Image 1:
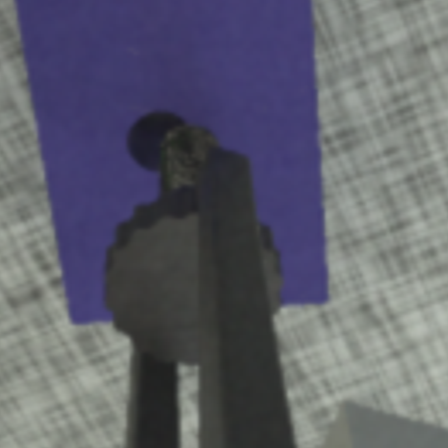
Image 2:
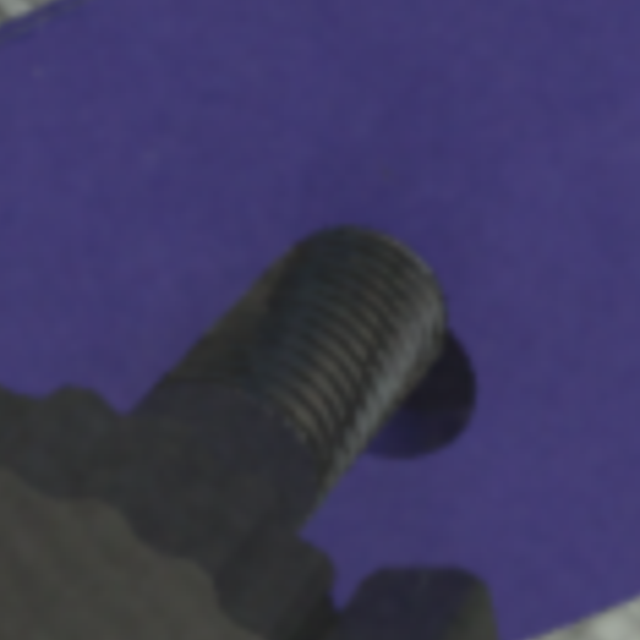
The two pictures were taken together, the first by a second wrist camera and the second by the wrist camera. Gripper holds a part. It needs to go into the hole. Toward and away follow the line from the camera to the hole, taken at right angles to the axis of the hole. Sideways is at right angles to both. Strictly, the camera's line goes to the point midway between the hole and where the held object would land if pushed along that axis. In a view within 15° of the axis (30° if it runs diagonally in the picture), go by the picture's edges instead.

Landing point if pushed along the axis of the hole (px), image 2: (365, 299)
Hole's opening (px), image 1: (160, 142)
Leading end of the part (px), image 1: (190, 150)
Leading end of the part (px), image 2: (364, 301)

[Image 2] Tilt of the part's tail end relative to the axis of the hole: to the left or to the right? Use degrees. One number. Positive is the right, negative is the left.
0.0

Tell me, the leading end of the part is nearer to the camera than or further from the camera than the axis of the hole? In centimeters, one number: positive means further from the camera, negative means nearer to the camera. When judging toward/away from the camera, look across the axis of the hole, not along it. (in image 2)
-0.4

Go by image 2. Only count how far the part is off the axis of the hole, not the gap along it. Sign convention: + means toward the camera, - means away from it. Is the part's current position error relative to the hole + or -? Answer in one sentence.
The error is +.
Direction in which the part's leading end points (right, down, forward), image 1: [0.01, -0.51, 0.86]
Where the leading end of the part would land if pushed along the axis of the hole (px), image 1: (190, 150)
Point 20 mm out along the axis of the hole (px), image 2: (253, 544)
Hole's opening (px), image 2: (383, 377)
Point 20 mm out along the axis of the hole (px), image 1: (159, 201)
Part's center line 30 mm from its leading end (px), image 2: (141, 558)
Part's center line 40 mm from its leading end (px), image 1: (192, 280)
